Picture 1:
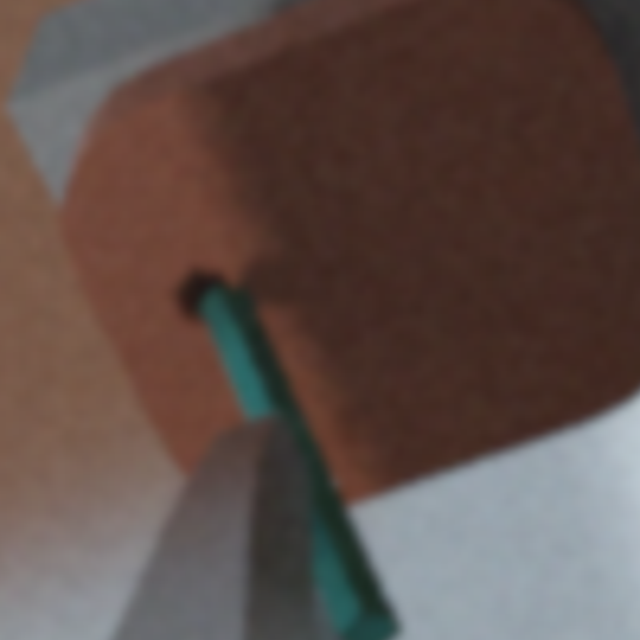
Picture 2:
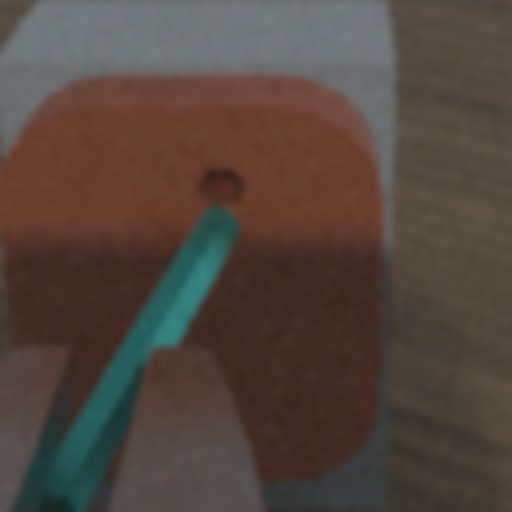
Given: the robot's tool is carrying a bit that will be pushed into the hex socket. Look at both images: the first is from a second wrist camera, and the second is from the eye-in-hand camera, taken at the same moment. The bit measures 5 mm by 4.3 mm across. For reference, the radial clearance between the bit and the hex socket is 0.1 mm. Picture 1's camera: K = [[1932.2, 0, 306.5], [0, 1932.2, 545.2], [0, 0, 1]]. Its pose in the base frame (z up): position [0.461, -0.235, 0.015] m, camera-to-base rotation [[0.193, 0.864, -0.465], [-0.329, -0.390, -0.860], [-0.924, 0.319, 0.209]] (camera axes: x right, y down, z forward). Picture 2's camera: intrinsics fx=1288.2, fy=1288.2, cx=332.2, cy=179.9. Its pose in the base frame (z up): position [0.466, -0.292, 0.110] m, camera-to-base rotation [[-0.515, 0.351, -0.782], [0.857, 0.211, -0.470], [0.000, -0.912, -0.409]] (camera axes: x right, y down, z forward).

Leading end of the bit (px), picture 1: (227, 304)
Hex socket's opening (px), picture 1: (207, 297)
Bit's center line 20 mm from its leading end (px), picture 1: (291, 451)
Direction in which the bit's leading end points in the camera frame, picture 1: [-0.28, -0.66, 0.70]
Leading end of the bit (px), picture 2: (221, 222)
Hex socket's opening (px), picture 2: (221, 190)
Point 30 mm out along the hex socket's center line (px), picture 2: (194, 332)
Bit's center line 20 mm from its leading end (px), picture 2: (149, 345)
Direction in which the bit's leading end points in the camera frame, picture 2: [0.28, -0.56, 0.78]
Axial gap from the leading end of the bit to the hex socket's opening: 3.5 mm
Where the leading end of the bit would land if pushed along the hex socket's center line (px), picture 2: (223, 208)
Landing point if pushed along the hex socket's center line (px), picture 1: (228, 286)
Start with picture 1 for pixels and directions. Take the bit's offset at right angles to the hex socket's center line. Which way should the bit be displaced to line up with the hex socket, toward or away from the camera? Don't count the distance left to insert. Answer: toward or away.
away
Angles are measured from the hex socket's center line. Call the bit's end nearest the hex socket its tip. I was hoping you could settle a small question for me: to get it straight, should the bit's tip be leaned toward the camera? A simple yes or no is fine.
No
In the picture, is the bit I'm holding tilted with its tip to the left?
Yes
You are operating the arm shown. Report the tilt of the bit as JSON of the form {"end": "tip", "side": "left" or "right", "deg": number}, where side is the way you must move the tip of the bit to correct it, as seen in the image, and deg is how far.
{"end": "tip", "side": "right", "deg": 18}
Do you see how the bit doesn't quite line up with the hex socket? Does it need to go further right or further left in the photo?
It needs to go further left.
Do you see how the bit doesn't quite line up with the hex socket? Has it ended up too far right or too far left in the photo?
It's ended up too far right.
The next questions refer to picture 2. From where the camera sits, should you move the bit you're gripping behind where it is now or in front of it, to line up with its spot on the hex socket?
In front
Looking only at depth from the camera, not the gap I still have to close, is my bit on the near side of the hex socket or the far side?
It's on the far side.
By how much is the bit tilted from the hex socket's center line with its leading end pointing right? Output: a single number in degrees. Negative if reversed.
+13
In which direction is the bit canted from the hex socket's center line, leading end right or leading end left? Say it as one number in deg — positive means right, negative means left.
+13
